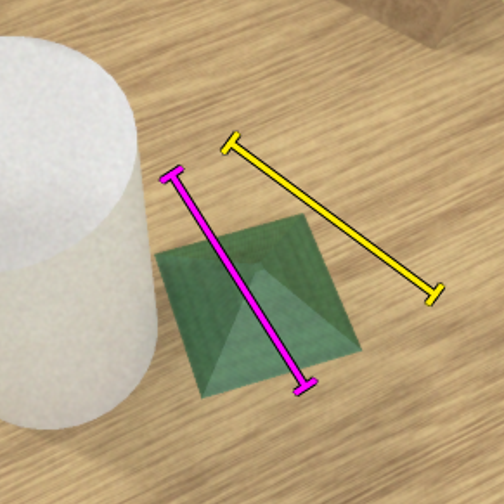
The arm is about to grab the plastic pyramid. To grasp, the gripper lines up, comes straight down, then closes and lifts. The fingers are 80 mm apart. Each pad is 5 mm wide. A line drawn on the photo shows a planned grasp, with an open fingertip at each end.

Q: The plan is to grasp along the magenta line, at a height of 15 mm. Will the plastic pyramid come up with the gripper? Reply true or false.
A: false
